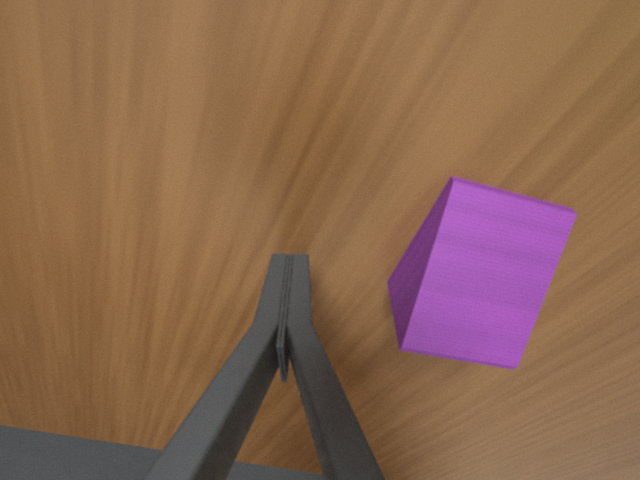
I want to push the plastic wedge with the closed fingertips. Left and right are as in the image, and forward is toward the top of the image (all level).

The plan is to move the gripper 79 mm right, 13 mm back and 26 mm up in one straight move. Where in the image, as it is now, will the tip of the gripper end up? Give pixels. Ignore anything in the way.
(548, 367)

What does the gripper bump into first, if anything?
The plastic wedge
